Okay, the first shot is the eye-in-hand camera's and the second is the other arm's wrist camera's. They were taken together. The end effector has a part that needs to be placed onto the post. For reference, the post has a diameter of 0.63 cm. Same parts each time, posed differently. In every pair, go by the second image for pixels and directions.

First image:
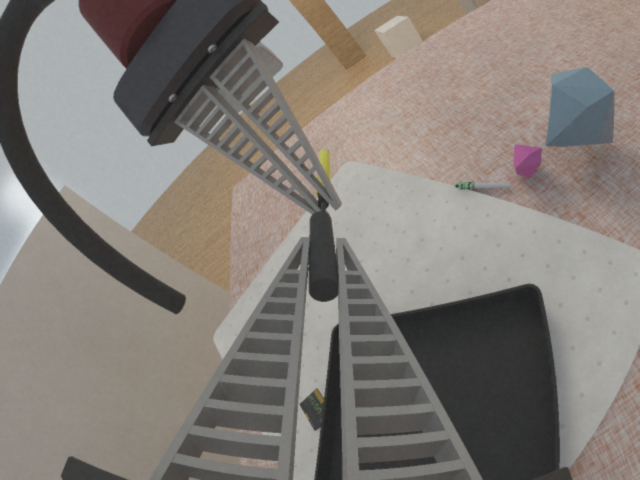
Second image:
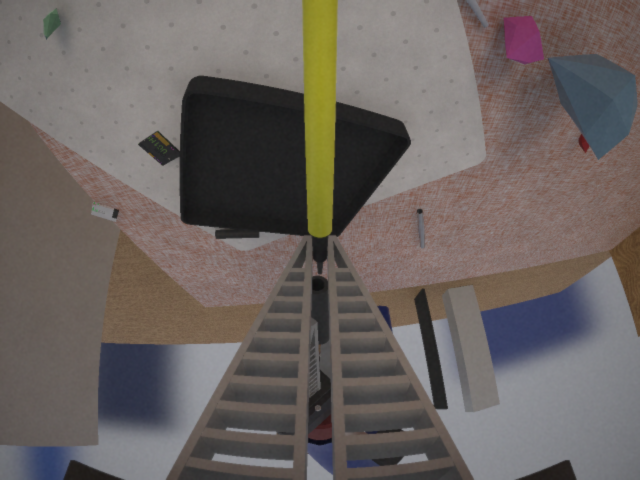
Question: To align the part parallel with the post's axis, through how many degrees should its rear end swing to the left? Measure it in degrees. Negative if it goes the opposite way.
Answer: 2
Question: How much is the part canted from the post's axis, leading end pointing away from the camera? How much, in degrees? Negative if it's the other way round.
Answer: -1
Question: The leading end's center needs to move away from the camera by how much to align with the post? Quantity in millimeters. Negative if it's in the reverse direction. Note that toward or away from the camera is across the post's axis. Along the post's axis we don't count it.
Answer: 0
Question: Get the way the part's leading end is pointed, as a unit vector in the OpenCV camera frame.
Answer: [-0.03, -0.70, -0.72]
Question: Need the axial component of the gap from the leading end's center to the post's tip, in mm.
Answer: 8 mm

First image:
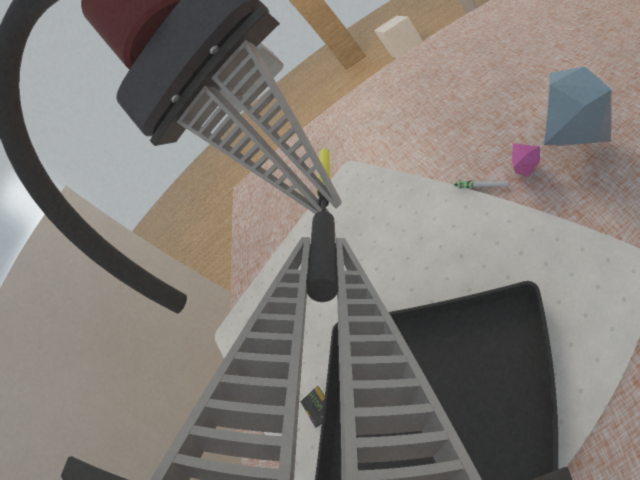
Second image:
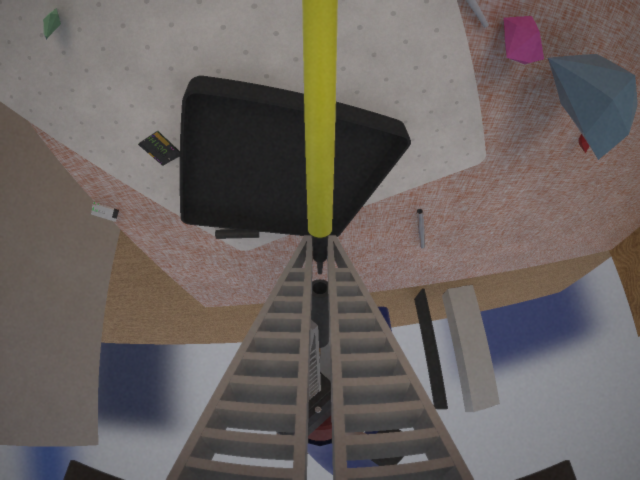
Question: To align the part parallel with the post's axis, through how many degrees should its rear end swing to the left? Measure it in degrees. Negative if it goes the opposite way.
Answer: 0
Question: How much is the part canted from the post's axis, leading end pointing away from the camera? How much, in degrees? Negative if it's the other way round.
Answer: 0
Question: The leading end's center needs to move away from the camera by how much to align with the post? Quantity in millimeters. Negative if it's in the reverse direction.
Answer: 0
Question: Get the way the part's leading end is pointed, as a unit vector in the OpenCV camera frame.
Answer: [0.00, -0.71, -0.70]
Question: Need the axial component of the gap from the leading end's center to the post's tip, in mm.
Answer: 11 mm

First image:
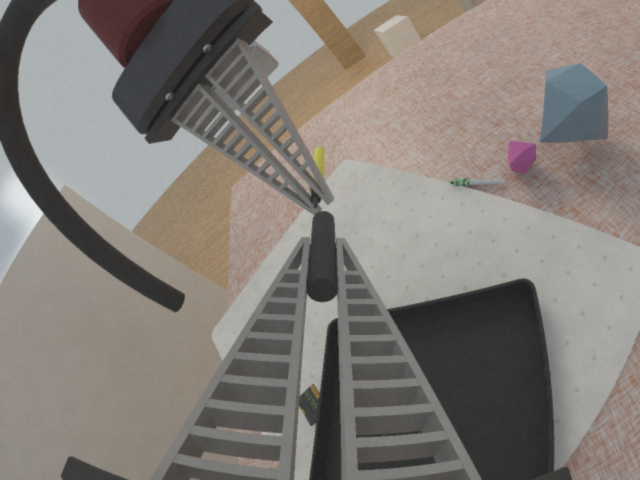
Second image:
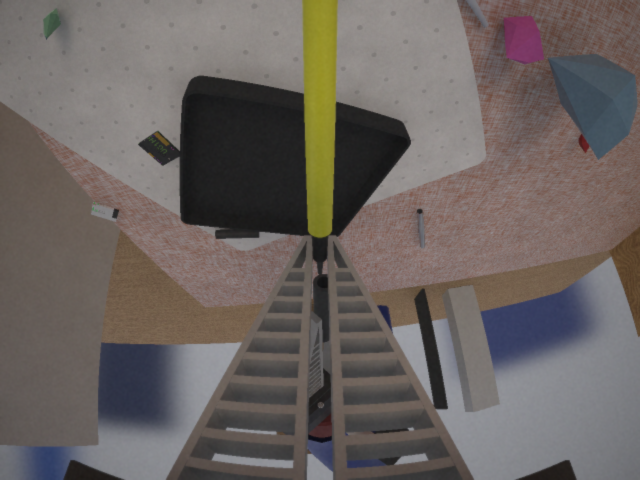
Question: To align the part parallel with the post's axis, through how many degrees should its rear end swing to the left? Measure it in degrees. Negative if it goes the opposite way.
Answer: 0
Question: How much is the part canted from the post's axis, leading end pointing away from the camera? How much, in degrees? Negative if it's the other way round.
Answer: 0
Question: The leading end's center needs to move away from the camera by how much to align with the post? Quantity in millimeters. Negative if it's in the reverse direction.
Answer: -4
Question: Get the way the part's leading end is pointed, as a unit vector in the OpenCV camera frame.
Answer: [0.00, -0.71, -0.70]
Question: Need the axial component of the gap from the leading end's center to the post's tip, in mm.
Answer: 12 mm

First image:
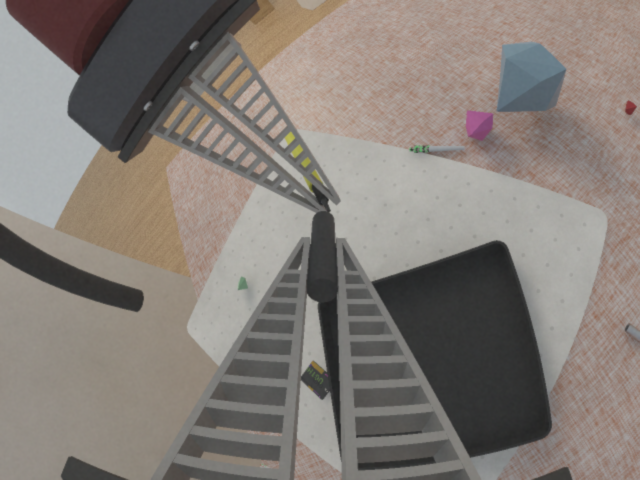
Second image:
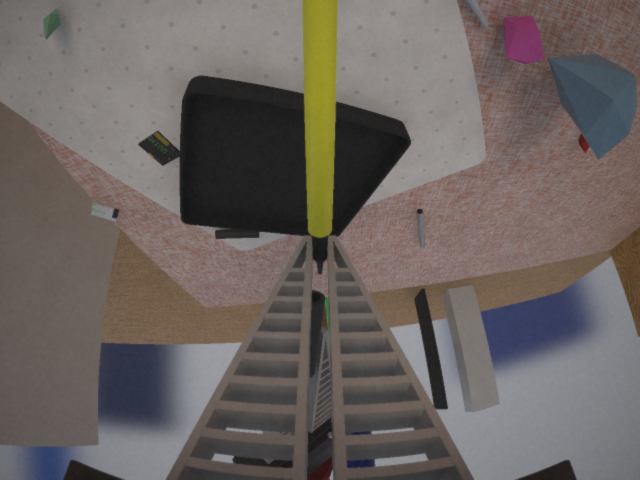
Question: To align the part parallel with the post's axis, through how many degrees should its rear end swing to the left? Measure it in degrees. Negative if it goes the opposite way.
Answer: -6
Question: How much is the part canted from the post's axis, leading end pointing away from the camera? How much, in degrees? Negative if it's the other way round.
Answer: 18
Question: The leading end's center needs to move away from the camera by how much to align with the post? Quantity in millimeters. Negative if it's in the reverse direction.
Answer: 5
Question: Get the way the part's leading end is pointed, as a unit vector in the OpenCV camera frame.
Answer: [0.10, -0.89, -0.45]
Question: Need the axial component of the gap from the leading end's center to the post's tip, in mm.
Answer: 10 mm
